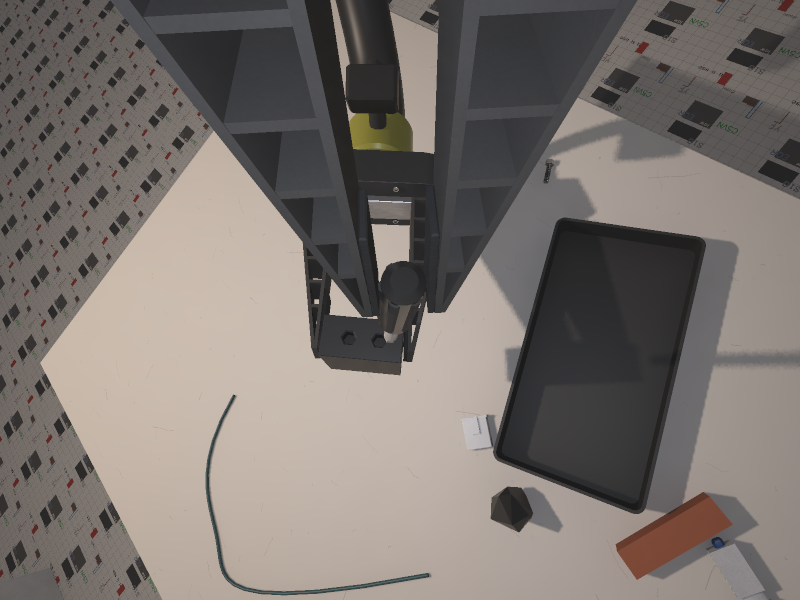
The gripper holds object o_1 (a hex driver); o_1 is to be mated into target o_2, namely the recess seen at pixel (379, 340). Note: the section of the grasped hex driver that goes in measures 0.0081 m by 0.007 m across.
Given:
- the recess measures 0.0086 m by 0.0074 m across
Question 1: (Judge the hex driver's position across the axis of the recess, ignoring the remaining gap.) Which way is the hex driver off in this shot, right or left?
It's off to the right.

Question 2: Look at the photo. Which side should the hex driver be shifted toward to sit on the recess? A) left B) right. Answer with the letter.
A

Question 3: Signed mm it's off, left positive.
-7.2 mm

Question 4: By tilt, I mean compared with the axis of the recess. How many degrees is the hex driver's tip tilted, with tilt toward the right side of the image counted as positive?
-3°

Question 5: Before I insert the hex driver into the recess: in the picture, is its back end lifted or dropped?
Dropped

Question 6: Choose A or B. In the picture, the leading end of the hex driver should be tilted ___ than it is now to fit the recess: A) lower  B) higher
A

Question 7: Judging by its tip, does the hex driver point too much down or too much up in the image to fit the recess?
up
